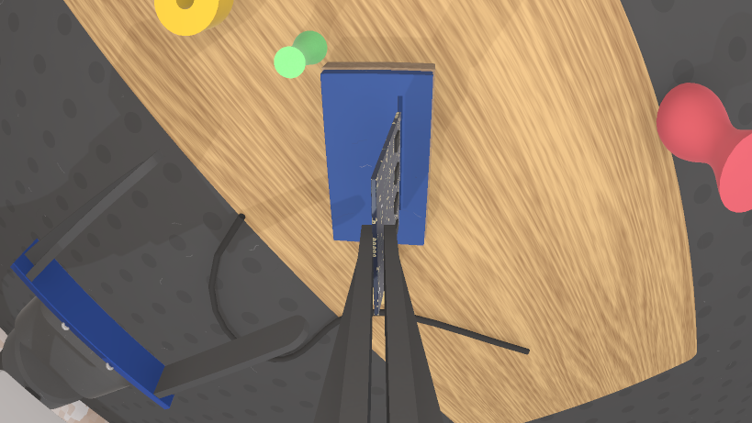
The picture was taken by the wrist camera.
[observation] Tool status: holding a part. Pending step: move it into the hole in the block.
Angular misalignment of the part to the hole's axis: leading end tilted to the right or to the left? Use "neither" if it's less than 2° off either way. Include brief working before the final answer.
Leading end at [398, 172]
50 mm back along its center line: [379, 241]
If it were straight, that would be at [387, 242]
The difference has a component of 8.5 px to the left
At about 2.96 px/mm, that's 8.5 / 2.96 = 2.9 mm
Its rear end leans asin(2.9 / 50) = 3° that way, so its leading end points to the right
Final answer: right

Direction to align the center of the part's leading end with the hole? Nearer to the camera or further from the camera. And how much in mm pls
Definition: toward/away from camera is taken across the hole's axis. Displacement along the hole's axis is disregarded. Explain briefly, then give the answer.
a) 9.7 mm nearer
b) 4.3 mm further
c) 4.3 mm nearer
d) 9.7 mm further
Leading end at [398, 172], hole at [399, 156]
Gap along the axis ≈ 7.5 mm
Pushed straight in, it lands at [399, 165]
Its miss has a component of 8.5 px further from the camera
Scale that way ≈ 1.96 px/mm
Offset = 8.5 / 1.96 = 4.3 mm
Final answer: c

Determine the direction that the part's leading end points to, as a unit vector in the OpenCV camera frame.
[0.17, -0.56, 0.81]

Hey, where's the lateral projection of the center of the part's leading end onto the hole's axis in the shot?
[398, 164]
